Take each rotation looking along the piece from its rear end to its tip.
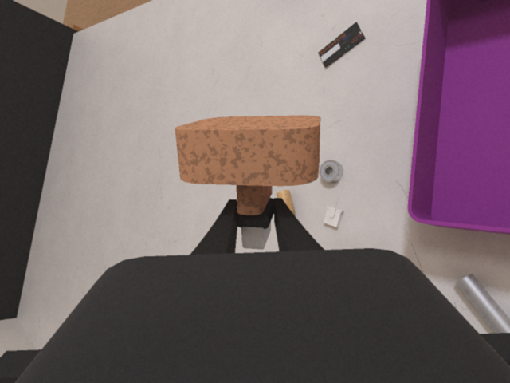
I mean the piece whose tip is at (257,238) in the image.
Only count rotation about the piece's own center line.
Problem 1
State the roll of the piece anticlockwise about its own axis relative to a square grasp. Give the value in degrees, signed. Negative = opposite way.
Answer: -12
